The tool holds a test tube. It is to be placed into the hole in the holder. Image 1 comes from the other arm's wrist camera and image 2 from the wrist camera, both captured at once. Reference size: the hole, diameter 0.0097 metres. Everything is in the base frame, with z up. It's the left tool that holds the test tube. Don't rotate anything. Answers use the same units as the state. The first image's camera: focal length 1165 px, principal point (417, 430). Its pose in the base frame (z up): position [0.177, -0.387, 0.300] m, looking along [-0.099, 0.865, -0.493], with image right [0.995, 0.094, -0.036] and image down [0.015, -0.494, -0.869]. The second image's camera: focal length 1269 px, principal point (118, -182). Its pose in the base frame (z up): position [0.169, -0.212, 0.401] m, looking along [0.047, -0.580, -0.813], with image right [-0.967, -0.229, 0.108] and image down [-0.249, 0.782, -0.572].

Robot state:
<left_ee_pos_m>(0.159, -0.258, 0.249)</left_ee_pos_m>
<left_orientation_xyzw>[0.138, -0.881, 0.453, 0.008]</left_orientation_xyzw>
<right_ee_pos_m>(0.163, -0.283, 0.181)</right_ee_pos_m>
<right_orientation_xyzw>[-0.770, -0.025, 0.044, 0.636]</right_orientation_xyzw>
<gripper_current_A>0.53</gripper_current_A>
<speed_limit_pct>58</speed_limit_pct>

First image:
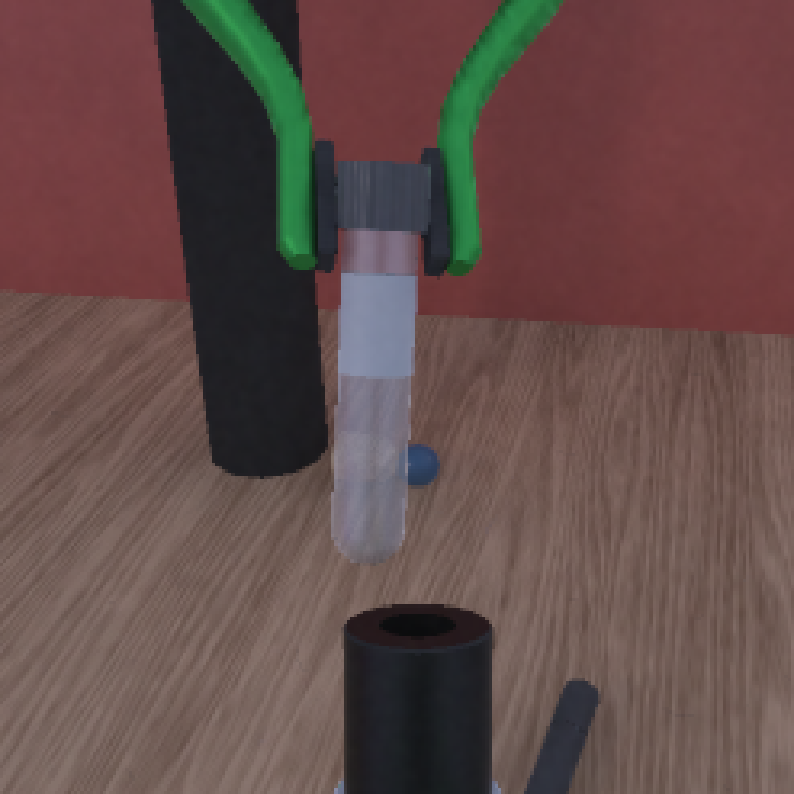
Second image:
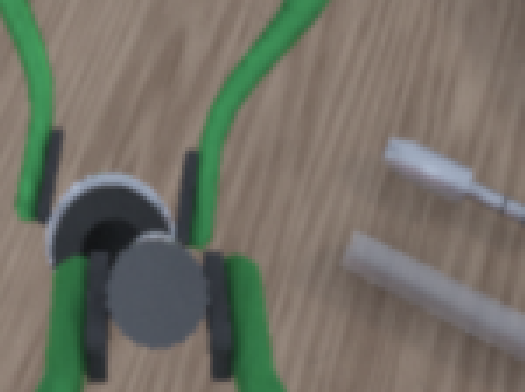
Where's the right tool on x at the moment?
0.163
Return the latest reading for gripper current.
0.53 A
